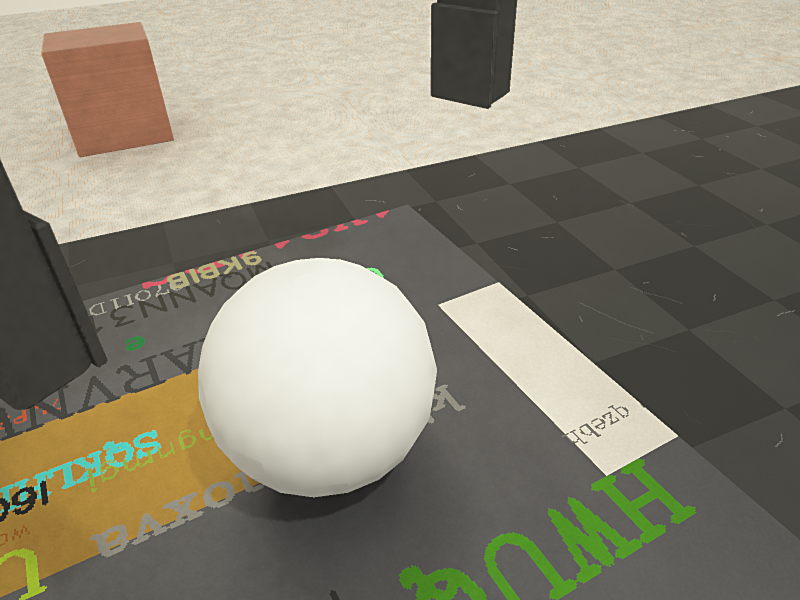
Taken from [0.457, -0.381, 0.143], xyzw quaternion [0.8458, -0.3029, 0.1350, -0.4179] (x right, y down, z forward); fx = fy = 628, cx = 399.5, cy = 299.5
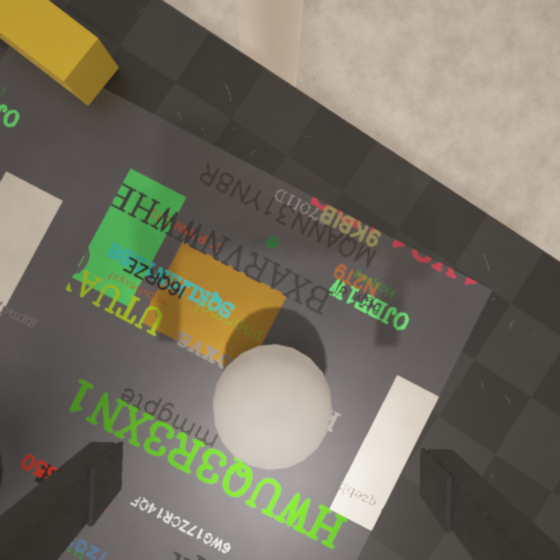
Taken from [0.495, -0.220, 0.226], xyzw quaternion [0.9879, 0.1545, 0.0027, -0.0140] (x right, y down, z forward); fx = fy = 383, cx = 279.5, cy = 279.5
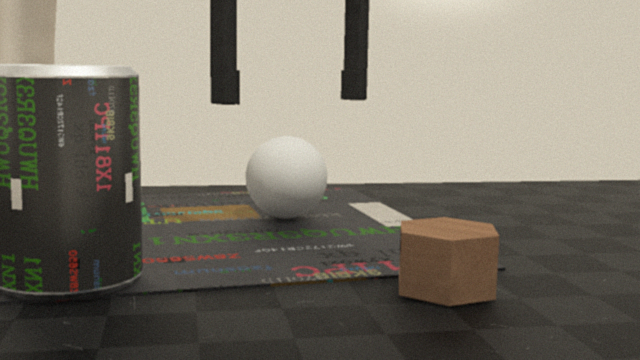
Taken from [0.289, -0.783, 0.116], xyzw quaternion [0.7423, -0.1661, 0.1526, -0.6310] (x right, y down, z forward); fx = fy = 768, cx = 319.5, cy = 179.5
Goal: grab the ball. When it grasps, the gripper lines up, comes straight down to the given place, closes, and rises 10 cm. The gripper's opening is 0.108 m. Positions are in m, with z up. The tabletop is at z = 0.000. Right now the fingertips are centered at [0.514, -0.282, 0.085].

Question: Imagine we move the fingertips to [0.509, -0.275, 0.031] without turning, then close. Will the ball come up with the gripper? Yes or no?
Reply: Yes

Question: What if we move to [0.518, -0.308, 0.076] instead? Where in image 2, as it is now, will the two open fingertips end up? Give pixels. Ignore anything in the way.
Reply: [122, 522] and [402, 528]

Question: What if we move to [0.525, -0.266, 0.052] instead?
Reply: [187, 403] and [427, 408]
